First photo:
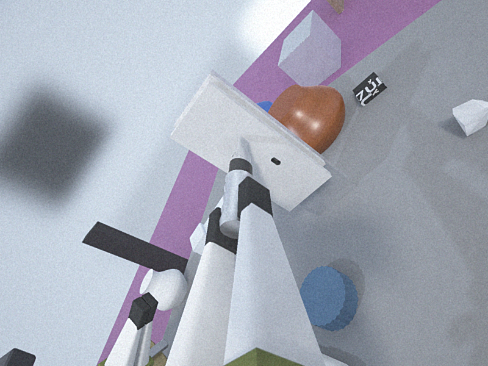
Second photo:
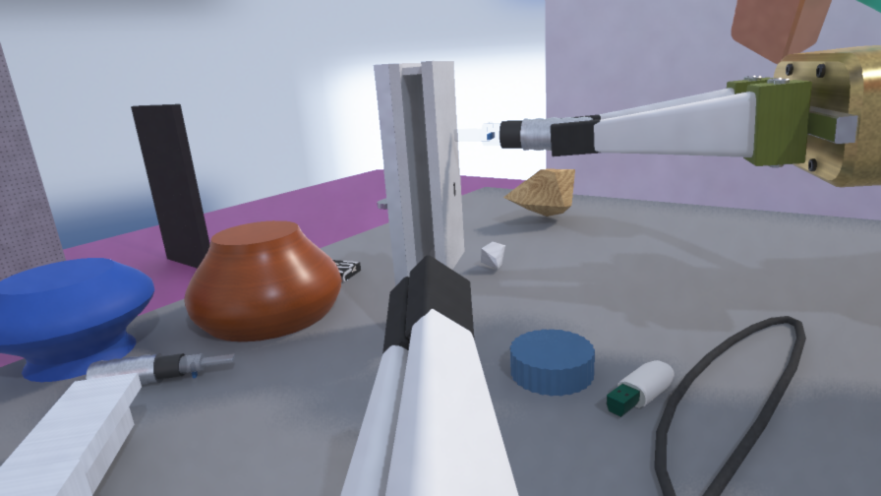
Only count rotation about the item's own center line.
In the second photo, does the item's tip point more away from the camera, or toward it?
away
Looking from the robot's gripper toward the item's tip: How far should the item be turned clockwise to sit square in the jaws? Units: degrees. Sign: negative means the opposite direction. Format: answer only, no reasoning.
1
